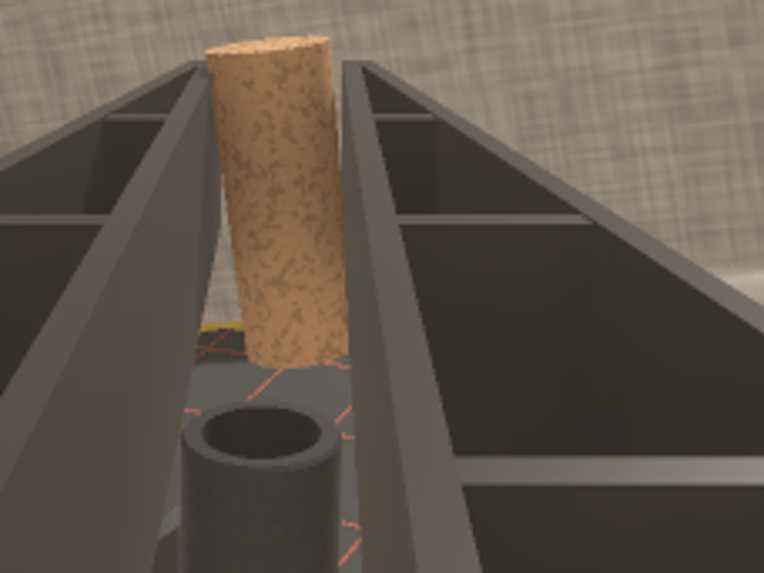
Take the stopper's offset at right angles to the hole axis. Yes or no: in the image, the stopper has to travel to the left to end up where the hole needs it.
Yes
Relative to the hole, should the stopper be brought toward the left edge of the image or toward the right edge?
It should be brought toward the left edge.
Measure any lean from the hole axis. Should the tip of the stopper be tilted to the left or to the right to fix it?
The tip should be tilted to the left.
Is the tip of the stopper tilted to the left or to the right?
The tip is tilted to the right.
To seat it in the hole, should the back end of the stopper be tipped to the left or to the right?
right
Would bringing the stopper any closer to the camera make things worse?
Yes
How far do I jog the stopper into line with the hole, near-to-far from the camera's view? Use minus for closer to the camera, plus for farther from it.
+6.2 mm
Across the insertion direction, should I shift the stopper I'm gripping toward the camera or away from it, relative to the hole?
I should shift it away from the camera.
